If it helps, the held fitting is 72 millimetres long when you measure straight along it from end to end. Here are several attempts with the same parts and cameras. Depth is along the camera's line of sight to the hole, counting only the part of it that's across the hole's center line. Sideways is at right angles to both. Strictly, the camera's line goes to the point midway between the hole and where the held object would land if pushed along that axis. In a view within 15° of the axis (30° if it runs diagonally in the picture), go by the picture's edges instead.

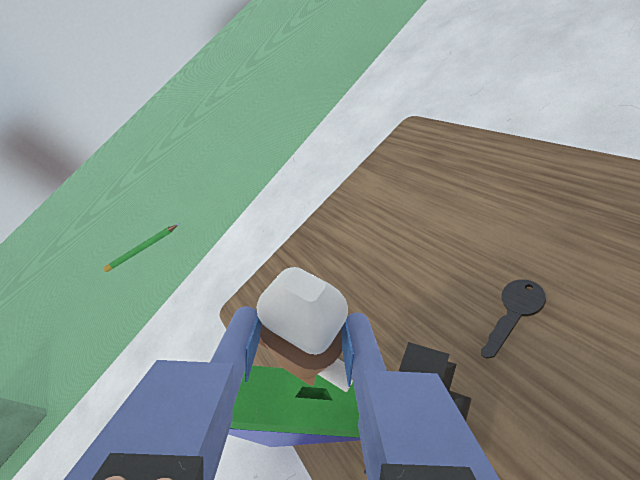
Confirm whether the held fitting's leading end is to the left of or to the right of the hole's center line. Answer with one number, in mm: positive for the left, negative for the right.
11.3
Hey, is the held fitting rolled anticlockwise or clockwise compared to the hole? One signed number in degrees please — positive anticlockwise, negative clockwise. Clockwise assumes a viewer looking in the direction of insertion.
-30
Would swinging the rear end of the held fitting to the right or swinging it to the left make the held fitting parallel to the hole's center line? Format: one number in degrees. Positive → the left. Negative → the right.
-7
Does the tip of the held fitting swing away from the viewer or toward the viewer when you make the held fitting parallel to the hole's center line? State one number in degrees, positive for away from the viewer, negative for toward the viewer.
2
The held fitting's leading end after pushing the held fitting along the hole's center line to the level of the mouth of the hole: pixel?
(292, 390)

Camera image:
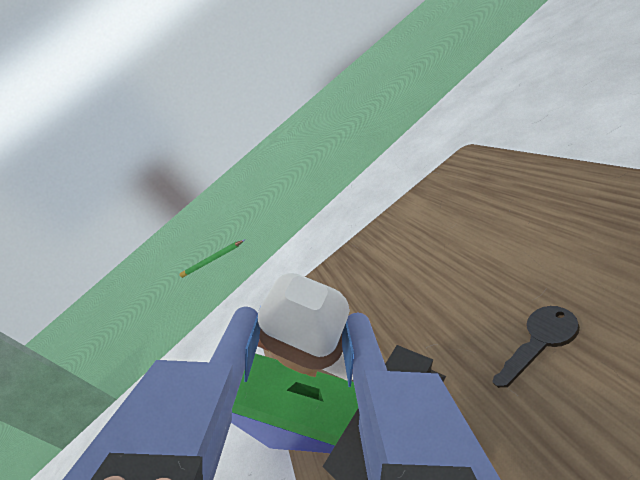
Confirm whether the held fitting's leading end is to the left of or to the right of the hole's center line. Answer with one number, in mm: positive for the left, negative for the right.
4.8
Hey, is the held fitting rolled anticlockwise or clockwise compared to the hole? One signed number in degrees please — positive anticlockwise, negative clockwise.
-7
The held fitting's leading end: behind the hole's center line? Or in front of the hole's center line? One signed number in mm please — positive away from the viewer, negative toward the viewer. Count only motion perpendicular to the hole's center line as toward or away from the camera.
1.4
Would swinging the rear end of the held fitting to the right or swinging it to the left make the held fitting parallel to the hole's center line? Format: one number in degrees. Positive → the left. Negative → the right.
2
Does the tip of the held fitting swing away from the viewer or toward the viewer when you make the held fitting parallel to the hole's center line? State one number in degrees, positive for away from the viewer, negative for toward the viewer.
-6
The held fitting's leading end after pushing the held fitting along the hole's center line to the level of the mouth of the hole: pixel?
(297, 387)

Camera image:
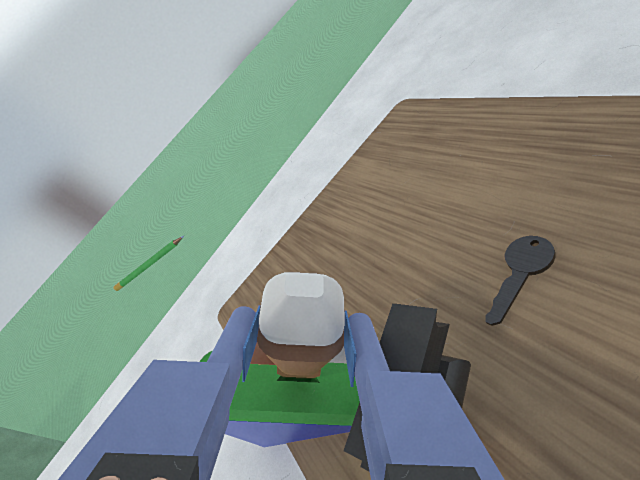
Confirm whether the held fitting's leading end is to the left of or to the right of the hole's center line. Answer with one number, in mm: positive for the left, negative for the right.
0.0
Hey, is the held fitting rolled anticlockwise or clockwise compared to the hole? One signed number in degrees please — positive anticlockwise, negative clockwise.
0
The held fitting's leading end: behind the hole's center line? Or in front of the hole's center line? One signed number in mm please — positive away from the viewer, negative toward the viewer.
0.0
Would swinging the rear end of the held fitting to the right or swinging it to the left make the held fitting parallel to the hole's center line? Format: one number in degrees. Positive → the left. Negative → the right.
0
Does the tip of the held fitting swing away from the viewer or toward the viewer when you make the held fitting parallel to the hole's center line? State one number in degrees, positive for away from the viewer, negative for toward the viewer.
0
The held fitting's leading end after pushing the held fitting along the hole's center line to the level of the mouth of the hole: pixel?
(298, 375)

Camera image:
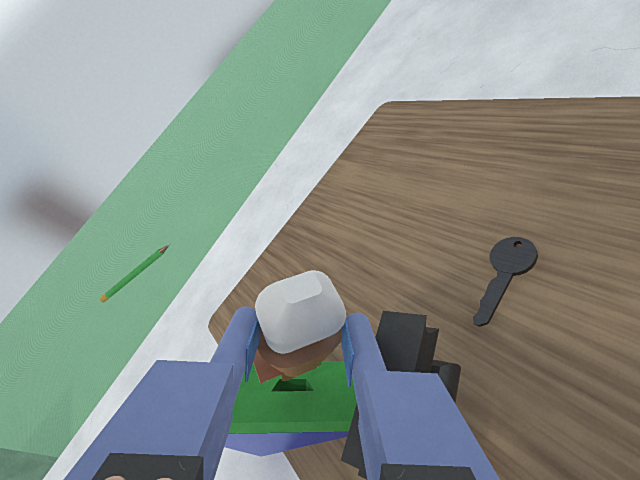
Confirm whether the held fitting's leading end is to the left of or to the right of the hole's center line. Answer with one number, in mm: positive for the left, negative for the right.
-3.1
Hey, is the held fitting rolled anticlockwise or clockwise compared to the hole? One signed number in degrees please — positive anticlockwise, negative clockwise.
23
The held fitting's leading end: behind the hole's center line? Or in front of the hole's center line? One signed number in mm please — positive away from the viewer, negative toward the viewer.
4.2
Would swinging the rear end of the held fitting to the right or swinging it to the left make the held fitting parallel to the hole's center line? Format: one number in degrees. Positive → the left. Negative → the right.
-1
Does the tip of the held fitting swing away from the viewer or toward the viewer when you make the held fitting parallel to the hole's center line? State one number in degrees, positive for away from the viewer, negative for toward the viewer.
-2
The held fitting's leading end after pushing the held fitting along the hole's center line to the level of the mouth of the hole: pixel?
(299, 376)

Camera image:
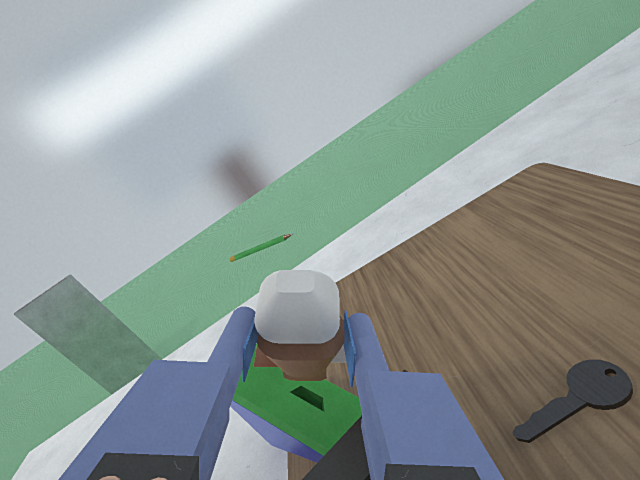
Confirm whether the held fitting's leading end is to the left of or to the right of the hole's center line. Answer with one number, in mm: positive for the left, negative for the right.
1.9
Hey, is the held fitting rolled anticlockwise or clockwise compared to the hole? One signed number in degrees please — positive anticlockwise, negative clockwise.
27
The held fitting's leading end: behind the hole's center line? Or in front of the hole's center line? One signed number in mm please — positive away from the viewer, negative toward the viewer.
0.9
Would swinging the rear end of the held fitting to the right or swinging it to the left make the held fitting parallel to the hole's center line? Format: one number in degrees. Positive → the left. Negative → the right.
-3
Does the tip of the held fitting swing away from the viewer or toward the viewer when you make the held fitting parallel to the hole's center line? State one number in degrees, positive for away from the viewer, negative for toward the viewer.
2
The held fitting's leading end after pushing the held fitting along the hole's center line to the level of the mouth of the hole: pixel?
(305, 394)

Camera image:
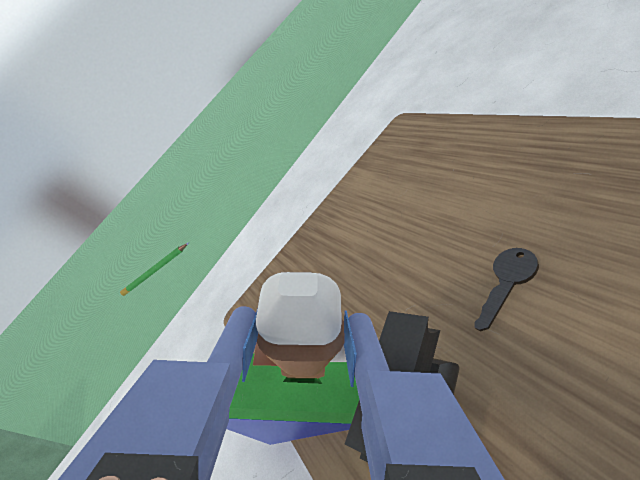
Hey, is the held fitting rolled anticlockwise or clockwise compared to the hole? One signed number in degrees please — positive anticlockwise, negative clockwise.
0
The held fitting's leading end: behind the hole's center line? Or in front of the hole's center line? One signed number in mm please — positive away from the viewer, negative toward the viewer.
-5.7
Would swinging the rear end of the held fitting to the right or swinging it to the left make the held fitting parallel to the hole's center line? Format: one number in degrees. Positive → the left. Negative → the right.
-4
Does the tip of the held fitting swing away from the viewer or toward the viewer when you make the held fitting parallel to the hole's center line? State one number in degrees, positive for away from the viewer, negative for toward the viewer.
0
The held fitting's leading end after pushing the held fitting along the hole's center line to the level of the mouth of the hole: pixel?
(302, 388)
